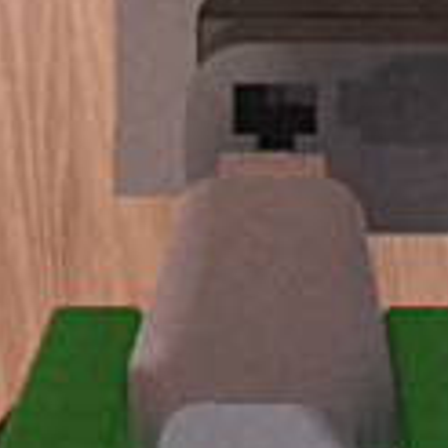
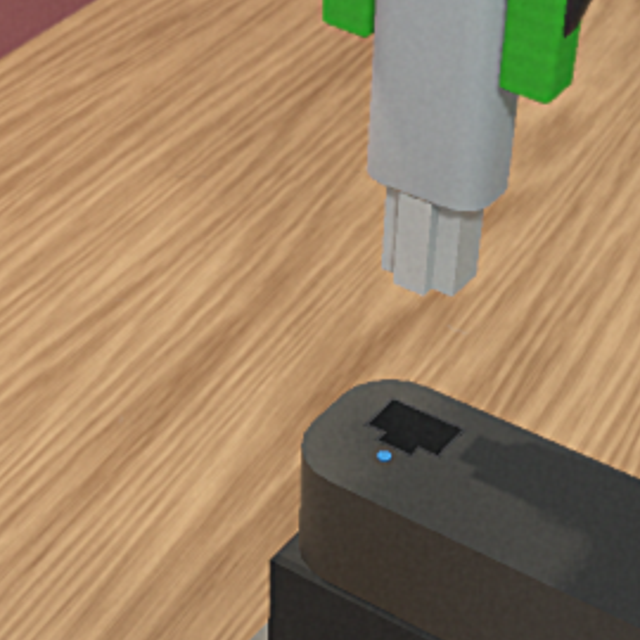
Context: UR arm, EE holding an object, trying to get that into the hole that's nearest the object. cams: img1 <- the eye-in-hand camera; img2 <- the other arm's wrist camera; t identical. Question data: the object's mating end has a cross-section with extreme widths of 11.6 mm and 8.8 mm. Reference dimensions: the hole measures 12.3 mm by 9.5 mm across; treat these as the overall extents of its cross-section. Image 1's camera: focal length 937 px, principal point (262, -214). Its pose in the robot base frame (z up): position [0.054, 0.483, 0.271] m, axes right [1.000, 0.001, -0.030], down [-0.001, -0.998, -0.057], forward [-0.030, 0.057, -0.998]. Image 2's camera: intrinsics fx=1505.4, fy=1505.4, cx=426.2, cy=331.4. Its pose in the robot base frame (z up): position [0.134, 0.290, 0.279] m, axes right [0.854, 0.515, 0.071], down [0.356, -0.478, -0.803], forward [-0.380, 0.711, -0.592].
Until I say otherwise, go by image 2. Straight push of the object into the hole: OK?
Yes. It's lined up and straight, so push it straight in.

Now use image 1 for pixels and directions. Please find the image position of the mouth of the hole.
(275, 109)

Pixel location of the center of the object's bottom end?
(272, 182)

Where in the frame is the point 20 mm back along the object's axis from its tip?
(268, 259)

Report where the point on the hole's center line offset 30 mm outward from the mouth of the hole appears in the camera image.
(270, 185)

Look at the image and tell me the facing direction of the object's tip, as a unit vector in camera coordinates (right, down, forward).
[0.03, 0.06, 1.00]

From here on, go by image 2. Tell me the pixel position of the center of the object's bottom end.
(428, 273)

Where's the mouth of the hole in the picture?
(414, 426)

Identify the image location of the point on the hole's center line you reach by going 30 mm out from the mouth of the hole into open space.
(429, 262)

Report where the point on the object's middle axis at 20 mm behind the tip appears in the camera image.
(439, 147)

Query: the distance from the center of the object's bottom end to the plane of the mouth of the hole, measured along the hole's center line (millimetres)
28.4

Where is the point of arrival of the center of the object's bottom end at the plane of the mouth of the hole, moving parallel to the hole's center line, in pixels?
(415, 428)

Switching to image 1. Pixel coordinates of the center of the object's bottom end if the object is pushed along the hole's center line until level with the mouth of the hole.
(276, 111)

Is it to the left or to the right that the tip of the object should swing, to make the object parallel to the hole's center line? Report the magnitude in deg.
0°
